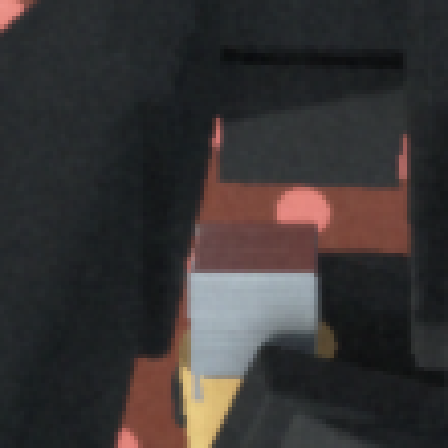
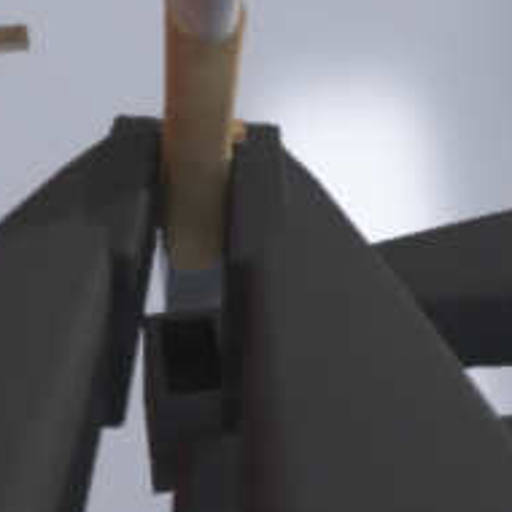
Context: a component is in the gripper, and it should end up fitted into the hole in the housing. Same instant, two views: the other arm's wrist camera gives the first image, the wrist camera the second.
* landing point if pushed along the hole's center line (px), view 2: (185, 324)
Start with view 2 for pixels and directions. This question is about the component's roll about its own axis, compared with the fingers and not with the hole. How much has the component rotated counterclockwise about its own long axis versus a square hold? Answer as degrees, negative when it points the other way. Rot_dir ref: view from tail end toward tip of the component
11
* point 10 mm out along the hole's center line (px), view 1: (309, 238)
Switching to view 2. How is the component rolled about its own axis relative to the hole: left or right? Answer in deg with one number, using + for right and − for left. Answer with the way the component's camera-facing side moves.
0
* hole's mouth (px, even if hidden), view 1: (312, 148)
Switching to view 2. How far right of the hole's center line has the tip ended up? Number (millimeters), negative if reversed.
-1.2
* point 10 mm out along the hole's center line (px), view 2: (193, 312)
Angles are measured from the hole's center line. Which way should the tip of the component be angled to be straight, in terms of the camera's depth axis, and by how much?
Toward the camera, 2°
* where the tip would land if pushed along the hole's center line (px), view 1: (257, 145)
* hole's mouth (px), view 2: (191, 354)
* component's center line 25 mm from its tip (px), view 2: (194, 160)
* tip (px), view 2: (187, 276)
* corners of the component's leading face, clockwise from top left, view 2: (157, 248), (207, 243), (219, 307), (166, 312)
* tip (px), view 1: (255, 245)
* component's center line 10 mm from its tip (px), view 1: (257, 332)
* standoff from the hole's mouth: 11.2 mm
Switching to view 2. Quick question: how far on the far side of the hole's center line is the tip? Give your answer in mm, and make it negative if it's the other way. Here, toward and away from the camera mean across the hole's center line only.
5.3
